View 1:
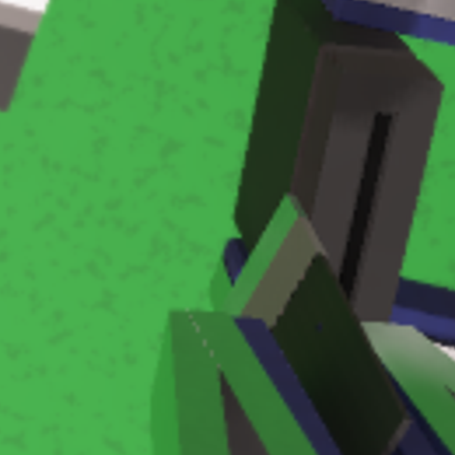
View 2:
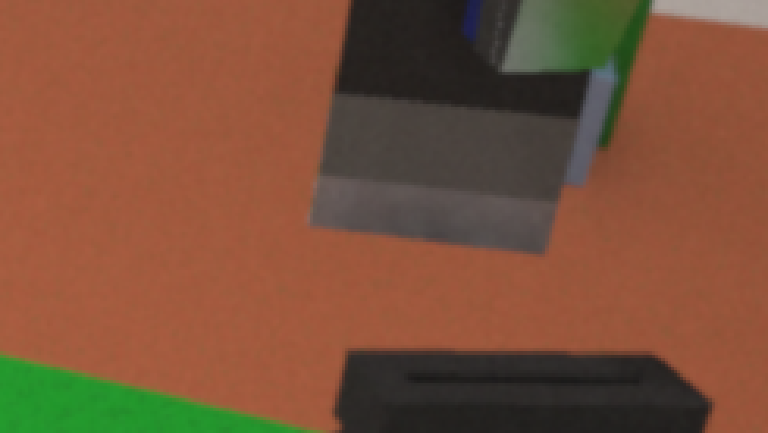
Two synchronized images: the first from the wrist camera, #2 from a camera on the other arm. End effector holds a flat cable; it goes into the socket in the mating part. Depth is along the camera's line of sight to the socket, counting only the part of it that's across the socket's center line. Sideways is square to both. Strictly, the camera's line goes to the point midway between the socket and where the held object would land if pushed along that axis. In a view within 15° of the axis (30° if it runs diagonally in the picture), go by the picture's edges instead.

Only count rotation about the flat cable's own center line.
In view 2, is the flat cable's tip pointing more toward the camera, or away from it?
Away

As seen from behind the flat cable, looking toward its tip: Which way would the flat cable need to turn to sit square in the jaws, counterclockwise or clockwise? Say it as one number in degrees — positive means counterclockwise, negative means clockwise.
17.0
